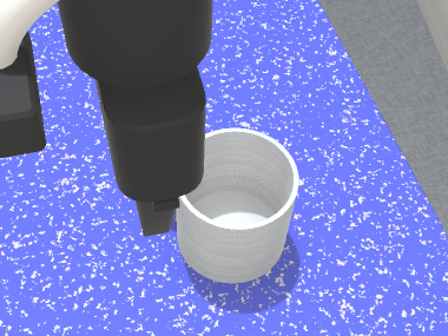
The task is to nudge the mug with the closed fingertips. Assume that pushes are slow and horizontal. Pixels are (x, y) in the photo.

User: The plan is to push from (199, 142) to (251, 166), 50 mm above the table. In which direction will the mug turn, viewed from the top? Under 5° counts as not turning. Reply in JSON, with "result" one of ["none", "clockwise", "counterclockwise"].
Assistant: {"result": "clockwise"}
